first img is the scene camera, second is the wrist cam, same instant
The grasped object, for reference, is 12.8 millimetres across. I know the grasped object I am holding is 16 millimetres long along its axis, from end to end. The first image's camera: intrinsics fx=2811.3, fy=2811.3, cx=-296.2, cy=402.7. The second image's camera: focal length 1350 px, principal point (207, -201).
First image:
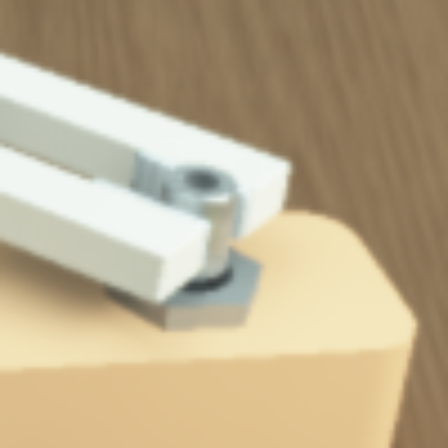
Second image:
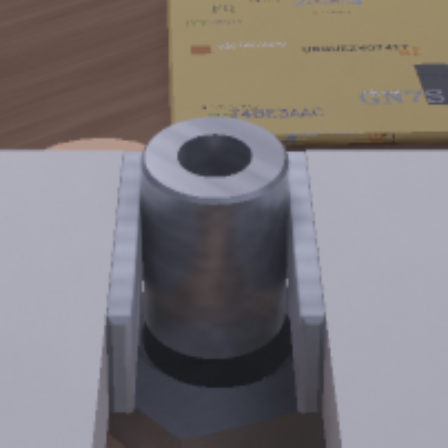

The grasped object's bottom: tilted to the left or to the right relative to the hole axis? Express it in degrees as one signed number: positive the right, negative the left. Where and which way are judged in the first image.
0
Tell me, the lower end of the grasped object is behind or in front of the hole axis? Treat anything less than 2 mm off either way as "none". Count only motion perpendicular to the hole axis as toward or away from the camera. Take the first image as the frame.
none
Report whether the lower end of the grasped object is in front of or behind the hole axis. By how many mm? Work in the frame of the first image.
0.2 mm behind
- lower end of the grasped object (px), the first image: (188, 260)
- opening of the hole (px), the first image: (186, 268)
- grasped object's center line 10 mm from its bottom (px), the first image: (196, 210)
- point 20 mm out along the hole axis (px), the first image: (202, 167)
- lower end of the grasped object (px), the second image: (214, 307)
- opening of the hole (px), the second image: (217, 322)
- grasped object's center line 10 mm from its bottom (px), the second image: (214, 213)
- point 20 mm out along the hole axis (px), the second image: (218, 128)
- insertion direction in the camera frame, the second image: [0.00, 0.95, 0.32]
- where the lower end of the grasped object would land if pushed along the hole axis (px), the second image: (214, 321)
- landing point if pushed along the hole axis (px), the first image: (187, 268)
